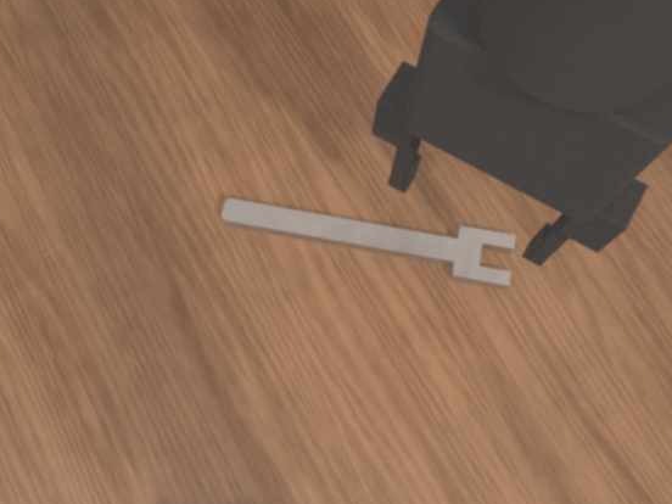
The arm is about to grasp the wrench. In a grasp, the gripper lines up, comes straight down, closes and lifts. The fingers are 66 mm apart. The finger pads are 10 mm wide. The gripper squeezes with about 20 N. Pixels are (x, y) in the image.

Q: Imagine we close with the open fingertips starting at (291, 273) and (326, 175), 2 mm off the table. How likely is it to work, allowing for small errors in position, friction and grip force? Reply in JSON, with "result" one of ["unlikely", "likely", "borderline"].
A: {"result": "likely"}
